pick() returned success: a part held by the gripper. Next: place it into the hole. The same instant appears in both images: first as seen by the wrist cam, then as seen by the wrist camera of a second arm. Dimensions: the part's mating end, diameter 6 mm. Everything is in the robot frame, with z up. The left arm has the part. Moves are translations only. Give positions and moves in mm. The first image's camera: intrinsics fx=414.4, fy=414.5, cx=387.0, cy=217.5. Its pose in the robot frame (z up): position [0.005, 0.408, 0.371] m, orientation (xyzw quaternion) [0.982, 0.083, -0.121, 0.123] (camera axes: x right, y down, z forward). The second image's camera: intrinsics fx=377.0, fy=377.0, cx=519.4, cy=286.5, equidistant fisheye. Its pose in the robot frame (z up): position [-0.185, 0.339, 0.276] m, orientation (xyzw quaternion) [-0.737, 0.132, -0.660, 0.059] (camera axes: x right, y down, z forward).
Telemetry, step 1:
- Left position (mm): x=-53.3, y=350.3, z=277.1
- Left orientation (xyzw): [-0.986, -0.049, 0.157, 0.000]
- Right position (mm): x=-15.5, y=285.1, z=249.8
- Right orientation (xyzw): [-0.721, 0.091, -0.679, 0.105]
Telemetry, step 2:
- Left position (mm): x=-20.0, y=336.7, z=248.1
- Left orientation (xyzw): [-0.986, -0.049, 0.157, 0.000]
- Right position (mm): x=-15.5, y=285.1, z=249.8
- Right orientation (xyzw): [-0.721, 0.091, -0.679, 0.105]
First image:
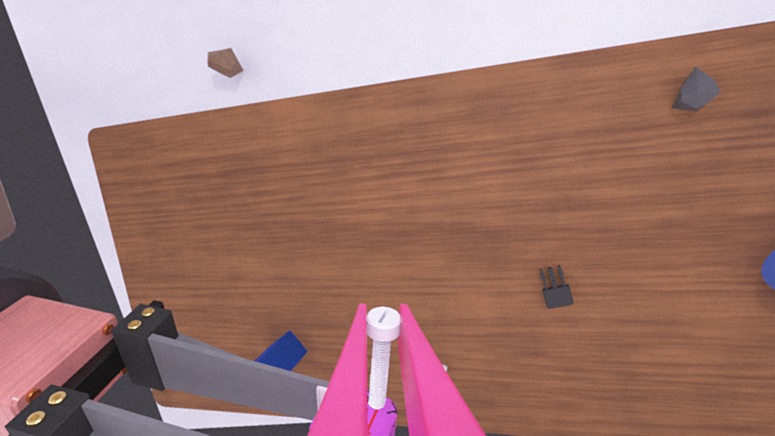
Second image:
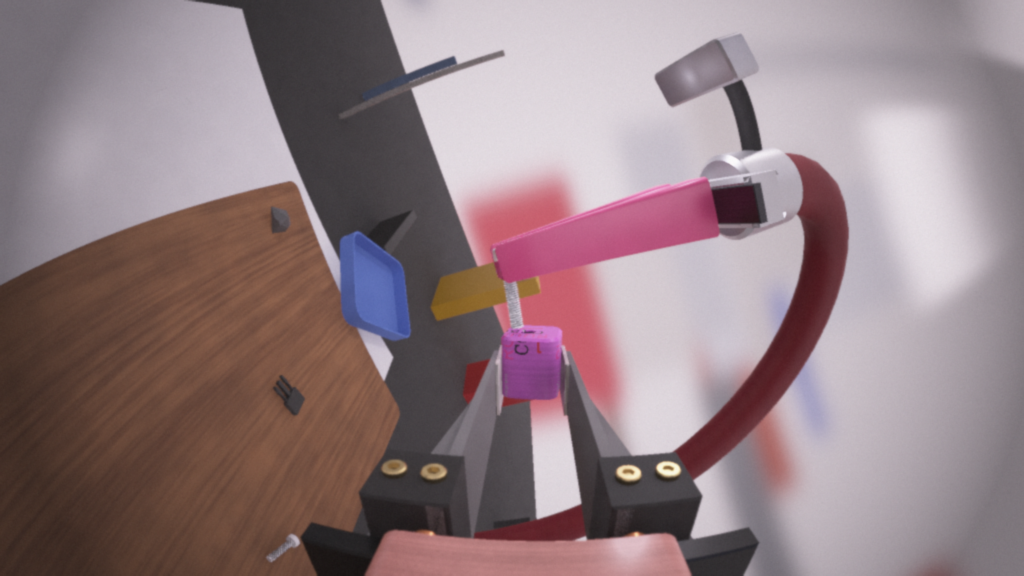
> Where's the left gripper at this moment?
x=-20.0, y=336.7, z=248.1
